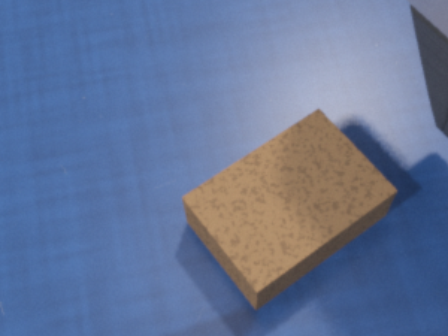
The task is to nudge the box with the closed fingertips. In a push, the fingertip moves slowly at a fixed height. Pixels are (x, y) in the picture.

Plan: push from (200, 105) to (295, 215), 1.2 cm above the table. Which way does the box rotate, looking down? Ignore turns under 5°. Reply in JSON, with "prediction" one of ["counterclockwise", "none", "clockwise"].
{"prediction": "none"}
